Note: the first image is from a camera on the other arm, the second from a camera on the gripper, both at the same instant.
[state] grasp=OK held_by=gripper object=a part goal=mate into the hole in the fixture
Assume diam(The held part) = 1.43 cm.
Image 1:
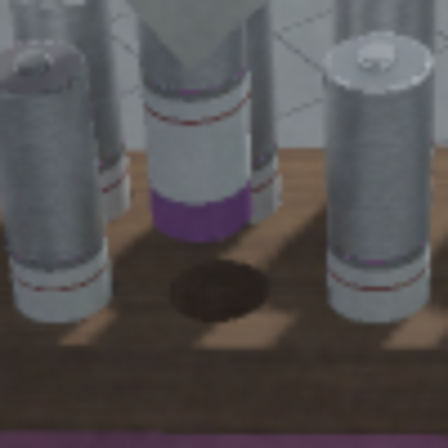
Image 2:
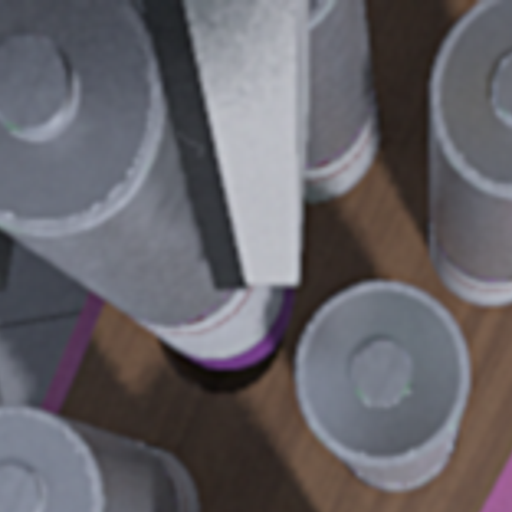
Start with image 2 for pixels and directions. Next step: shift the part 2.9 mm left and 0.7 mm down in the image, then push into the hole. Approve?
Yes. It's already straight, so go ahead.
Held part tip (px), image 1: (202, 213)
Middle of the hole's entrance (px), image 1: (219, 290)
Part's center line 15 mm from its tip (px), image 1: (196, 120)
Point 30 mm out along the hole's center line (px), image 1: (206, 106)
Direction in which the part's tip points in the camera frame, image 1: [0.07, 0.65, 0.76]
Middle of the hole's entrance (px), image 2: (220, 325)
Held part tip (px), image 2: (225, 294)
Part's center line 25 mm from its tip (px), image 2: (159, 224)
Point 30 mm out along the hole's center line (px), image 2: (151, 253)
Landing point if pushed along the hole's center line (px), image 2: (244, 318)
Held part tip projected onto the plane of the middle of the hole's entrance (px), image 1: (207, 281)
